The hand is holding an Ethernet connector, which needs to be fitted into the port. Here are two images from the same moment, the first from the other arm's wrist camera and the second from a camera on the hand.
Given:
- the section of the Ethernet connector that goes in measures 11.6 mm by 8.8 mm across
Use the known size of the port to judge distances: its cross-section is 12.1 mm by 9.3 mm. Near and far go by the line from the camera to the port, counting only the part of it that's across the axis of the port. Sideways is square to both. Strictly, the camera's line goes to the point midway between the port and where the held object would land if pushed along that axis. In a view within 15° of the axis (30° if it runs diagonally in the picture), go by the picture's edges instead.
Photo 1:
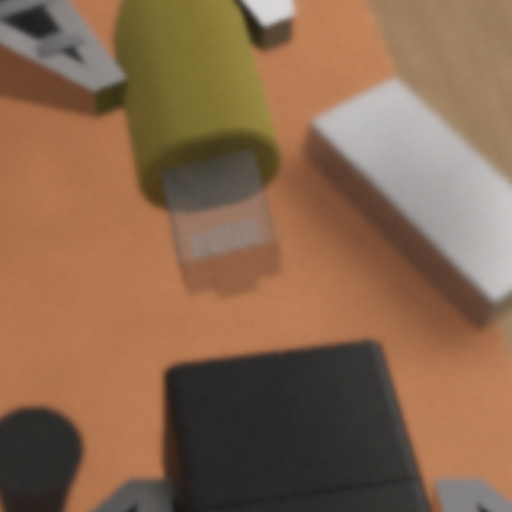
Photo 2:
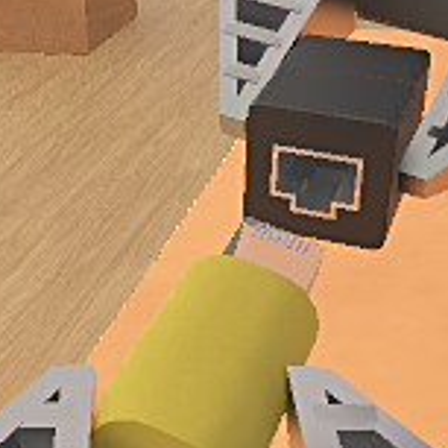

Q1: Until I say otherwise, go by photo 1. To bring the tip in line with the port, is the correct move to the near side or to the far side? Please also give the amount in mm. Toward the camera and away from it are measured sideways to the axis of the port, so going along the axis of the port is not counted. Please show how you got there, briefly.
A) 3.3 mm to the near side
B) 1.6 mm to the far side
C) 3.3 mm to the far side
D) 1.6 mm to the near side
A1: Photo 1: tip at (232, 270), port at (266, 405)
Photo 2: tip at (280, 249), port at (315, 177)
Let g be the gap along the axis, d the offset away from photo 1's camera, and s the offset to the right in photo 1
s ≈ -0.3 mm
In photo 1 it looks 16.3 mm out along the axis: 0.87 g - 0.49 d = 16.3
In photo 2 it looks 10.9 mm out along the axis: 0.49 g + 0.86 d + 0.15 s = 10.9
Solving: g = 19.6 mm, d = 1.6 mm
Answer: D
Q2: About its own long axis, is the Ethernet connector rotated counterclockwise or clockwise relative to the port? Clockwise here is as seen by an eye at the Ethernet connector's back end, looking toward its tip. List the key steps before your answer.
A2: Across its tip, its midline runs from (184, 281) to (280, 258)
Matched to the port, that would run from (183, 275) to (280, 264)
So it's rolled about 12° clockwise
Answer: clockwise
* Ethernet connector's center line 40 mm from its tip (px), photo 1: (179, 40)
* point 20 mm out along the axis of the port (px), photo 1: (232, 259)
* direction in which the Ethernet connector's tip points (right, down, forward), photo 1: [0.19, 0.80, -0.57]
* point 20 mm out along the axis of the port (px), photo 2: (280, 240)
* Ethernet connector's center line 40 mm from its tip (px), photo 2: (180, 430)
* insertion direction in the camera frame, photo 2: [0.39, -0.42, 0.81]
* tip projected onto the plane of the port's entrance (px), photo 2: (314, 187)
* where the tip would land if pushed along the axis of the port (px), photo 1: (264, 413)
